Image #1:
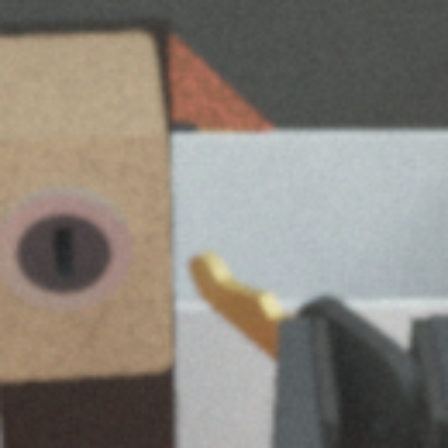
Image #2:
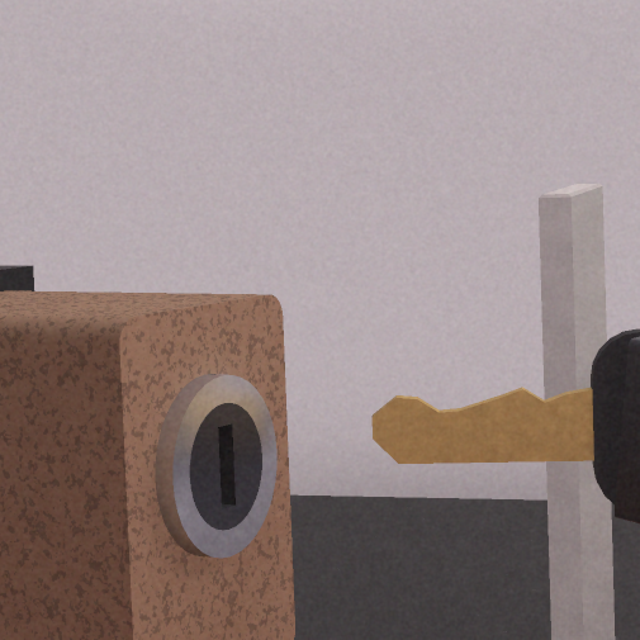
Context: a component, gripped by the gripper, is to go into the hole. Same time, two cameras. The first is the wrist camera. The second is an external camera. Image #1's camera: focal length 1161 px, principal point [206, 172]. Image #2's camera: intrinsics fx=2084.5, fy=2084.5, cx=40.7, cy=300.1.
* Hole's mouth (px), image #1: [63, 254]
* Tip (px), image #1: [194, 263]
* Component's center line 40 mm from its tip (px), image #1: [371, 407]
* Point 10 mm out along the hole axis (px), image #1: [62, 290]
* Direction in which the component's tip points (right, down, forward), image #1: [-0.56, -0.39, 0.73]
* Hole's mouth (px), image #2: [226, 466]
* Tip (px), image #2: [372, 426]
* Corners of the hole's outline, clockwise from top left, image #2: [217, 427], [231, 423], [235, 505], [221, 509]
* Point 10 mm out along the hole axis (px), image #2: [299, 472]
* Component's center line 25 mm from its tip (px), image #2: [585, 422]
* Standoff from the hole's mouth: 8.0 mm
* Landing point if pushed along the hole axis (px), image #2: [316, 423]
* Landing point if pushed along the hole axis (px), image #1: [190, 235]
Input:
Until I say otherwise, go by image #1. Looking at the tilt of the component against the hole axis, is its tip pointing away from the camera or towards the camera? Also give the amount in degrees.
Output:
Towards, 0.7°
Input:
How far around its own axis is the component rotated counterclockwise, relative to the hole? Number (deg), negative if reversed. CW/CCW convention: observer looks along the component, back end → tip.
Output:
1.0
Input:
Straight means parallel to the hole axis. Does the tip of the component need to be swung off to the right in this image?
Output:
Yes.
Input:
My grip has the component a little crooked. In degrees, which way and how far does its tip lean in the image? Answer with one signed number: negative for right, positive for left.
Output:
28.9°
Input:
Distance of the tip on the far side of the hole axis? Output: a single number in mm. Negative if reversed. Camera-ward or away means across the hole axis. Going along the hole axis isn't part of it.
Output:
-1.9
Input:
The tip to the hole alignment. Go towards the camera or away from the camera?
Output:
Away
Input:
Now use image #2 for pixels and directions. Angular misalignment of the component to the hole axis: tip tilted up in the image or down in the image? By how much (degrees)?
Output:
Down, 5.0°
